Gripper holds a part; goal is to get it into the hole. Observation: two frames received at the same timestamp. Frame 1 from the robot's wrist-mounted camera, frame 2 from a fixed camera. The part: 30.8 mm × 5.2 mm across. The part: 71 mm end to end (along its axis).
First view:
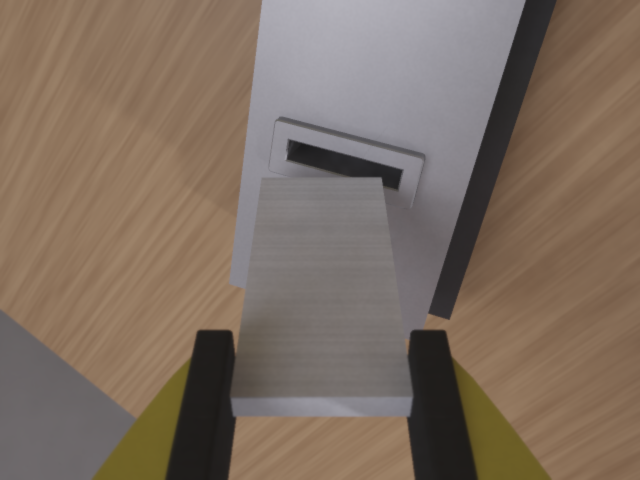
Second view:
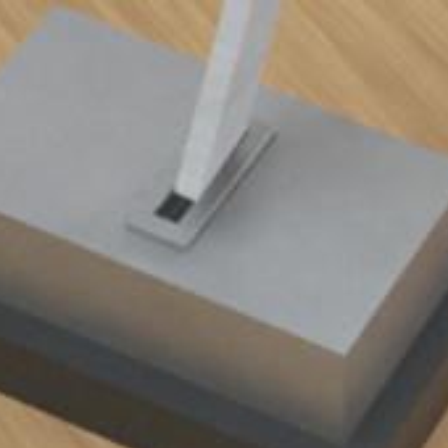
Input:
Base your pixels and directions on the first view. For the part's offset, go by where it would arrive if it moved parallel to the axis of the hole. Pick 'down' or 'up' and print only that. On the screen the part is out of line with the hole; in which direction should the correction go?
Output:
up
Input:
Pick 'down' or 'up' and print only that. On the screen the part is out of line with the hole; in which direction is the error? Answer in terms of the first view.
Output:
down
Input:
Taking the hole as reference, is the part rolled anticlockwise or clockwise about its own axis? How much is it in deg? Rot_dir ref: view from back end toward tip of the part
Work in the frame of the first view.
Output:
Anticlockwise, 9°
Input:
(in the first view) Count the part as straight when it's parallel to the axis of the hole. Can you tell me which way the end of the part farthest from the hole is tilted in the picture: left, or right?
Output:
Right
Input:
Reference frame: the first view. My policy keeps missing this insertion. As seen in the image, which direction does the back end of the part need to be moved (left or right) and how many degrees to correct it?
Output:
Left, 15 degrees
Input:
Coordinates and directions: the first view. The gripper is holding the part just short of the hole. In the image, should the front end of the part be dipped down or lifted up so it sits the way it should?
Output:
down
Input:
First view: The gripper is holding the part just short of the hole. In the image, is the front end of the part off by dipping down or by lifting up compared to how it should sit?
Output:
up
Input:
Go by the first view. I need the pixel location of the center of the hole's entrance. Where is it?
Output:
(342,165)
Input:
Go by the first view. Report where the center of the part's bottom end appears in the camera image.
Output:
(321,185)
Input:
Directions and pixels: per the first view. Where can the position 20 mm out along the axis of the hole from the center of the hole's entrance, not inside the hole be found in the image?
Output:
(322,192)
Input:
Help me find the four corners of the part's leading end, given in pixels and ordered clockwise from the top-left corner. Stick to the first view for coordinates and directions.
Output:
(261,176), (381,176), (380,193), (262,193)
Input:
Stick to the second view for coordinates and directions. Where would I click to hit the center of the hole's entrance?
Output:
(201,171)
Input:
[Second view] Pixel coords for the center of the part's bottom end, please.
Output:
(209,163)
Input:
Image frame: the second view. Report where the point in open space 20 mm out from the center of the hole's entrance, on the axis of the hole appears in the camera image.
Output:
(198,103)
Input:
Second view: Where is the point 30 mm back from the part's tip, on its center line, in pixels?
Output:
(243,42)
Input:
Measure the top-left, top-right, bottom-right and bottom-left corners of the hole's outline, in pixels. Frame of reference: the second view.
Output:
(225,122), (248,131), (177,222), (153,213)
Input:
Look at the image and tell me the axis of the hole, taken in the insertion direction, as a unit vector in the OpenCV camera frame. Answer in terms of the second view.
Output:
[-0.05, 0.55, 0.83]
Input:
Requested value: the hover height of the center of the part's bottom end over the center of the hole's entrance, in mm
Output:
7 mm
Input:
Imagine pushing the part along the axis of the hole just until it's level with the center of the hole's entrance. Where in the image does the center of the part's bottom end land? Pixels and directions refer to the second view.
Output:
(210,187)
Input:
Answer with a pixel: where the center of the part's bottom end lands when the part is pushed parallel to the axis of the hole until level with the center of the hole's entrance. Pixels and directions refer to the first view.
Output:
(328,175)
